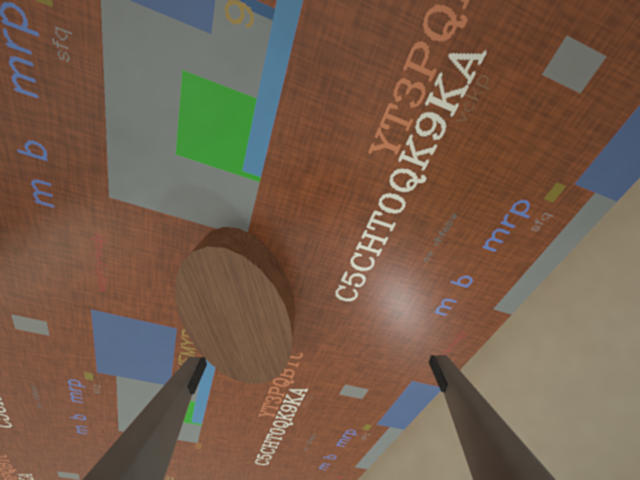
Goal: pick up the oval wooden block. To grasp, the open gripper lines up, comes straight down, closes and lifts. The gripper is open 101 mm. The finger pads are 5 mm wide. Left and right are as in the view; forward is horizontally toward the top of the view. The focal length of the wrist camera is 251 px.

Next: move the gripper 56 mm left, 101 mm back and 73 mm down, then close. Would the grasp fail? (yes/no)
yes

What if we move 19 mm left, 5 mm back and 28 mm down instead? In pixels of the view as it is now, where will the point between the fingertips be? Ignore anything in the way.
[284, 320]

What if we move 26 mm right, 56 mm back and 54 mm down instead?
[353, 344]
